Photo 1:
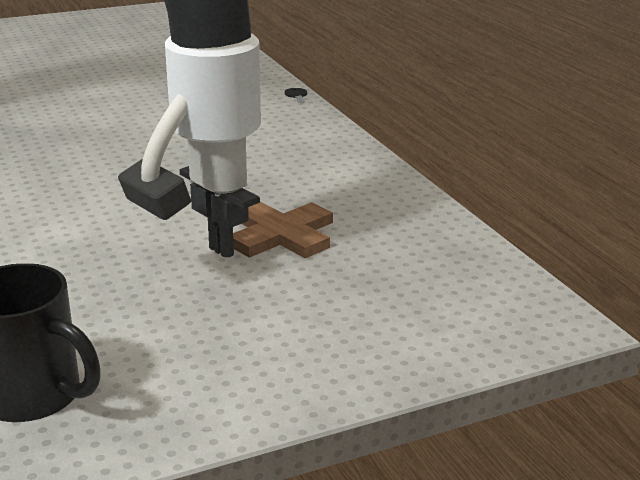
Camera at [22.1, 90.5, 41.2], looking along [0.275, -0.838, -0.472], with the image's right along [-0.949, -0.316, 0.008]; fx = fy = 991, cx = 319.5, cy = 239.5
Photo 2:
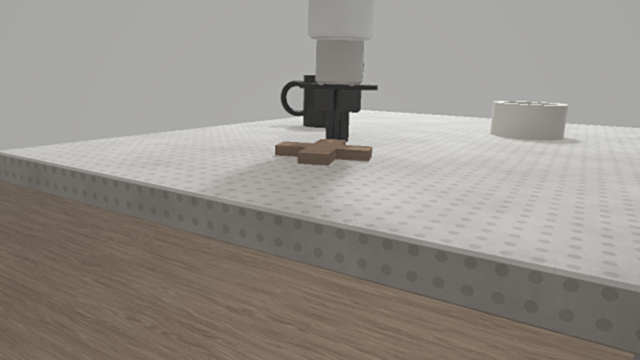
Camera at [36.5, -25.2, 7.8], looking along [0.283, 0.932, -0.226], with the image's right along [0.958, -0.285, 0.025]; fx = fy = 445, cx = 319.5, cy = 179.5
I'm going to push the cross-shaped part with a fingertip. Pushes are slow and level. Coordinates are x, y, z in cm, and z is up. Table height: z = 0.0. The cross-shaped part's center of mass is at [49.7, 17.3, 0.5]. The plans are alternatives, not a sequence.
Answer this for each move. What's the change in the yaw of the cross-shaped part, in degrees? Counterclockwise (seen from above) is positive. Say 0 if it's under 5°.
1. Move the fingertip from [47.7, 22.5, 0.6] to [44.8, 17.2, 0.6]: 40
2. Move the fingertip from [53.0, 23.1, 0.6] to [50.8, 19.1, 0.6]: 0
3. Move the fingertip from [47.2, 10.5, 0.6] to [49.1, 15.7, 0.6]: 0
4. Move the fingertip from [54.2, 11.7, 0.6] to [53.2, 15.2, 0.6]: 17
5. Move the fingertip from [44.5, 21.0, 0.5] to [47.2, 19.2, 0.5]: 0
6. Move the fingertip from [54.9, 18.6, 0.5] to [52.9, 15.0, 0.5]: -23
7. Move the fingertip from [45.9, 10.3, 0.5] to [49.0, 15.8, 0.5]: 0
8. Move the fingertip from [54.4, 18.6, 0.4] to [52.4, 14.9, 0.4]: -27
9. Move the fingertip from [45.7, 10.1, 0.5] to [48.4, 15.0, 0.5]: 0
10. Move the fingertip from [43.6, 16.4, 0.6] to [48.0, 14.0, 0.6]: 25
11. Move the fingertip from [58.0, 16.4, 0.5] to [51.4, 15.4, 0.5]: -24
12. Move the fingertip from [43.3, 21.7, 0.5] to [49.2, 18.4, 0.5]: -12
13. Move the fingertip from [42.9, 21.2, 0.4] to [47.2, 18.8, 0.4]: 0
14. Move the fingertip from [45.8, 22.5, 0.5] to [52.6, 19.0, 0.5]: -37
